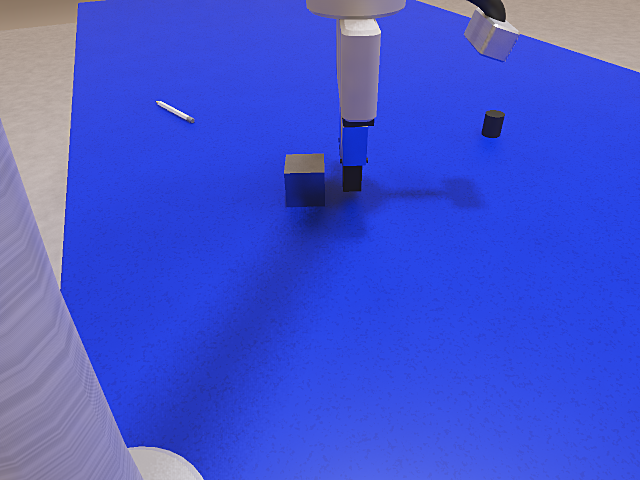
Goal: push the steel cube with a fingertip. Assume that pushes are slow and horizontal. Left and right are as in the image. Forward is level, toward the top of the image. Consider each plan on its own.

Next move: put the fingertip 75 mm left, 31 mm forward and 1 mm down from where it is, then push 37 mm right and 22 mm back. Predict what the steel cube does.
It slides, and turns clockwise by about 25° (seen from above).

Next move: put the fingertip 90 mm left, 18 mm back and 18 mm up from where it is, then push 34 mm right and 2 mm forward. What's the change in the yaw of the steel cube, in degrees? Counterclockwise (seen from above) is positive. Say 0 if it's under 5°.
13

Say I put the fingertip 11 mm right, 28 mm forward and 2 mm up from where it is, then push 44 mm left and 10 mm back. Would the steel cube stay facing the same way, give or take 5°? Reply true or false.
false
